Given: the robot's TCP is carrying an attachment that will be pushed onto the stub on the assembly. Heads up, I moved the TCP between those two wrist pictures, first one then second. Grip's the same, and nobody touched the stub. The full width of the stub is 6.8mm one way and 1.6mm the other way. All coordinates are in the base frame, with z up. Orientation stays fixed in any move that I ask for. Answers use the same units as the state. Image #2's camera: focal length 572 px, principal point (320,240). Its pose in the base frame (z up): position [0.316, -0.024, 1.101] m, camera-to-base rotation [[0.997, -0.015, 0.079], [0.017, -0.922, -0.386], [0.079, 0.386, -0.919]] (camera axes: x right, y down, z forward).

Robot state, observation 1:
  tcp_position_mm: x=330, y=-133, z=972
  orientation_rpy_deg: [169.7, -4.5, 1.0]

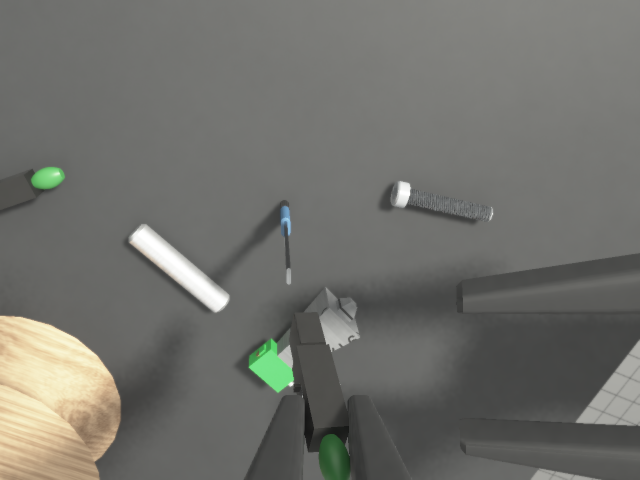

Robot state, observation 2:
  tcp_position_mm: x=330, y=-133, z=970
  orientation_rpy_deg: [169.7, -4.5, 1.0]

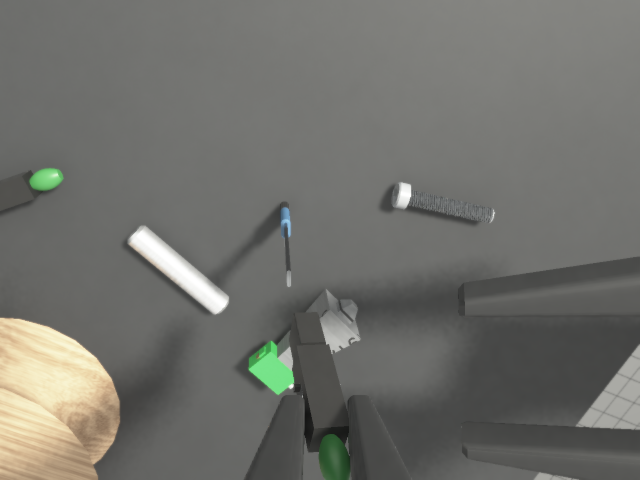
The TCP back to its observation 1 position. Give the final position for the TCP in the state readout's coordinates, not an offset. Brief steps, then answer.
Now at x=330, y=-133, z=970
Move by x=0, y=0, z=2
x: 330 + 0 = 330
y: -133 + 0 = -133
z: 970 + 2 = 972
Answer: x=330, y=-133, z=972
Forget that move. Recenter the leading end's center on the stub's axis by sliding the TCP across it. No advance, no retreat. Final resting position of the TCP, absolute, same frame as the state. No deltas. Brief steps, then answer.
Now at x=330, y=-133, z=970
Move by x=-4, y=4, z=0
x: 330 - 4 = 326
y: -133 + 4 = -129
z: 970 + 0 = 970
Answer: x=326, y=-129, z=970
